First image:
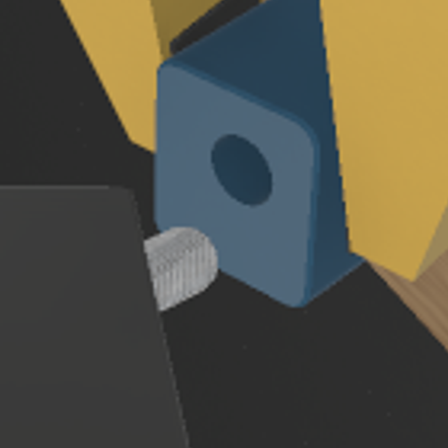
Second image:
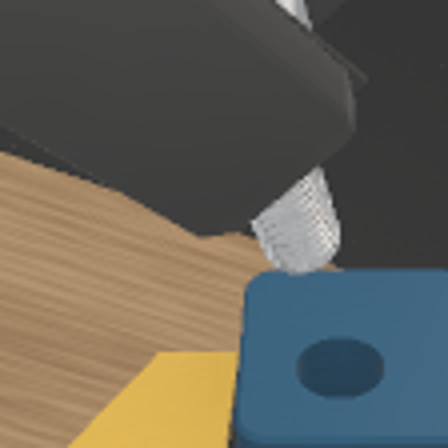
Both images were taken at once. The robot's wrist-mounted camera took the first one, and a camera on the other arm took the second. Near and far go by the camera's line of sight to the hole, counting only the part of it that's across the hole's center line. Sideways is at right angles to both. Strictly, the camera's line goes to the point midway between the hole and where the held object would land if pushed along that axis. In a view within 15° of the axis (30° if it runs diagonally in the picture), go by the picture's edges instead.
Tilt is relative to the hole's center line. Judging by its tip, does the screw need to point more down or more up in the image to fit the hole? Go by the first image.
up
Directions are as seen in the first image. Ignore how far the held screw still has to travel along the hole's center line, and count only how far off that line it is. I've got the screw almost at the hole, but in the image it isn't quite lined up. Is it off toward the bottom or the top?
bottom
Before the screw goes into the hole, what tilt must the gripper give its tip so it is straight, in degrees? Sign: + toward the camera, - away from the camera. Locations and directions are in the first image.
+21°
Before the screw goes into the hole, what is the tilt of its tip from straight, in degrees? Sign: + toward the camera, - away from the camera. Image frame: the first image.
-21°
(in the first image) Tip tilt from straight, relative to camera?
21° away from the camera.
